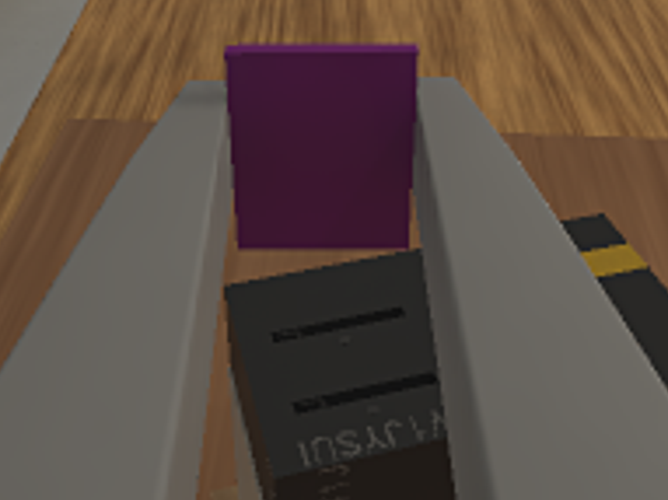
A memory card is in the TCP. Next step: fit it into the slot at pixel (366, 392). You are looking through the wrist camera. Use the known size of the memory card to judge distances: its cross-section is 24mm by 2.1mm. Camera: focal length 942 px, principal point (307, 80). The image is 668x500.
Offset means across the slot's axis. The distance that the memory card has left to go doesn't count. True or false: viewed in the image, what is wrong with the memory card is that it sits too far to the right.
False
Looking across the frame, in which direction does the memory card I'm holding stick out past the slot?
To the left.
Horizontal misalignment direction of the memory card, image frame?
left
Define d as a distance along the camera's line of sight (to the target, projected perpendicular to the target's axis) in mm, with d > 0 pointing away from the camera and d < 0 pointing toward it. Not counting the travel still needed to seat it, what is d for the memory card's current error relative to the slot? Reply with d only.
-4.0
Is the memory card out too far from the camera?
No
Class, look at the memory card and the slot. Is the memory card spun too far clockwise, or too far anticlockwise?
clockwise
